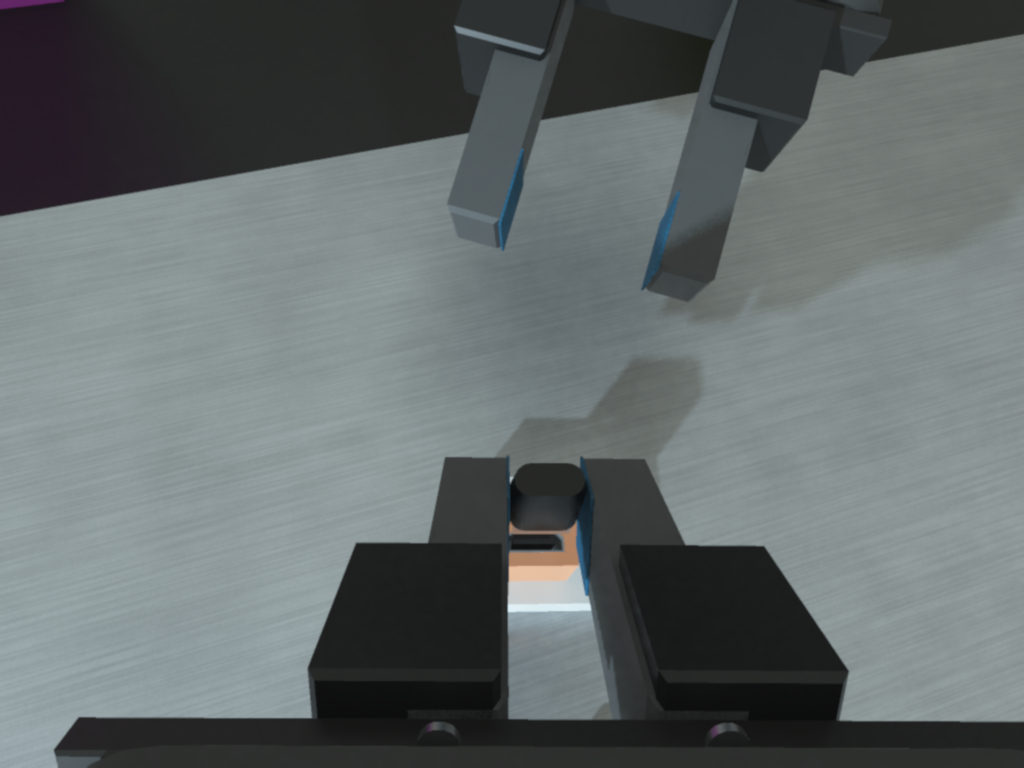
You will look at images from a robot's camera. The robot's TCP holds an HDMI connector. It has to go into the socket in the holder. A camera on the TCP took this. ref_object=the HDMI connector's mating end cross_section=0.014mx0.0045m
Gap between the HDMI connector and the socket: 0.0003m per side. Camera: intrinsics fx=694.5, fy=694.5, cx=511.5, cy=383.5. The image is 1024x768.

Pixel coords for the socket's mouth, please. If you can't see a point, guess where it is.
(534, 540)
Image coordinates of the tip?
(540, 525)
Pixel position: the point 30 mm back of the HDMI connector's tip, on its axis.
(548, 485)
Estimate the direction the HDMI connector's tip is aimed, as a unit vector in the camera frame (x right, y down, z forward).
[-0.02, 0.46, 0.89]
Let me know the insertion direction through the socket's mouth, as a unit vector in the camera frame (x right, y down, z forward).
[-0.07, 0.42, 0.90]
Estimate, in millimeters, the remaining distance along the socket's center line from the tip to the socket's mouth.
Hard to tell from nearly end-on: about 3 to 23 mm. A look from the side would help.
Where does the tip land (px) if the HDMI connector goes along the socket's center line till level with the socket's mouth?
(535, 536)
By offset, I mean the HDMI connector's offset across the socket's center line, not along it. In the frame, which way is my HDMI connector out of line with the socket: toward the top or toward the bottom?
top
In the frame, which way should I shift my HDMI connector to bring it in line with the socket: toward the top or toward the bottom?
bottom
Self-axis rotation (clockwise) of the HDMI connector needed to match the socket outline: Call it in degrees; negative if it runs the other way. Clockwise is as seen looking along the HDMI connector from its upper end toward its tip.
-1.3
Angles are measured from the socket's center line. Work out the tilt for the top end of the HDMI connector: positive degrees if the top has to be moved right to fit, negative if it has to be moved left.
+3.1°
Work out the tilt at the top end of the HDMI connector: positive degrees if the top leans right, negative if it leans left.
-3.1°
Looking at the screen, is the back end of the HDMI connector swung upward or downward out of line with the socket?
upward
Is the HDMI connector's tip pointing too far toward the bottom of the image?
Yes
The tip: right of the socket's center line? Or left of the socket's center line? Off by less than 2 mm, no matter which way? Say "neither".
neither
